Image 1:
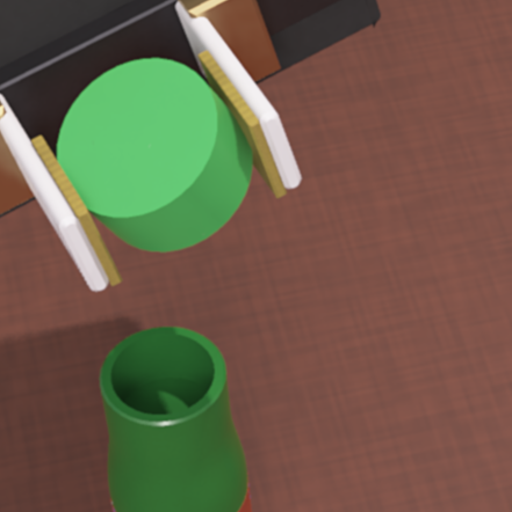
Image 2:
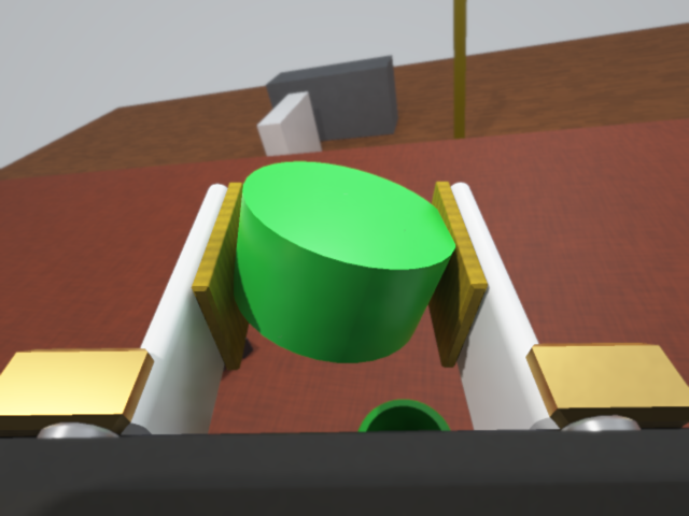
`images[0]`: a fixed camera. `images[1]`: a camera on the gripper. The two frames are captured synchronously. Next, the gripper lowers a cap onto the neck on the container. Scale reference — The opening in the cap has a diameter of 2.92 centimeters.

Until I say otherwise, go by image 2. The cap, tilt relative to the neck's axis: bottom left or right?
left

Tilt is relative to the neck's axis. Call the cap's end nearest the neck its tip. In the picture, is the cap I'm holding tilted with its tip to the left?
Yes

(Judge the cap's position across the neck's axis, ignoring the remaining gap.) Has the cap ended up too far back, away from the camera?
Yes

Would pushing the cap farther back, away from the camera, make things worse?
Yes

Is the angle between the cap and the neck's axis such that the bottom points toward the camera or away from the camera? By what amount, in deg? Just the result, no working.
toward, 2°

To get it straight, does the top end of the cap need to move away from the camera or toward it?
Toward

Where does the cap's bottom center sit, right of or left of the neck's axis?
left

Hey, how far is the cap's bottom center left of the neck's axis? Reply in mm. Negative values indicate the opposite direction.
8.2
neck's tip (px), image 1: (162, 373)
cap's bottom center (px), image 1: (175, 174)
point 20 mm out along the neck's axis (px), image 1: (154, 316)
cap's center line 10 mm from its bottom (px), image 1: (153, 153)
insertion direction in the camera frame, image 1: [-0.04, 0.62, 0.79]
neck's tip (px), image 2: (403, 444)
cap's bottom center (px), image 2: (328, 290)
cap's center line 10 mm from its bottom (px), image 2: (341, 245)
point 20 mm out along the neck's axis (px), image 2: (396, 406)
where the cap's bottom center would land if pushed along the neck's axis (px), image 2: (373, 444)
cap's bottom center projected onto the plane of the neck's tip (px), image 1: (198, 361)

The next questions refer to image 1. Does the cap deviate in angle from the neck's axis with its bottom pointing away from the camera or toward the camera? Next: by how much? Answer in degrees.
away, 14°

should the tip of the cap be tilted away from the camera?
no
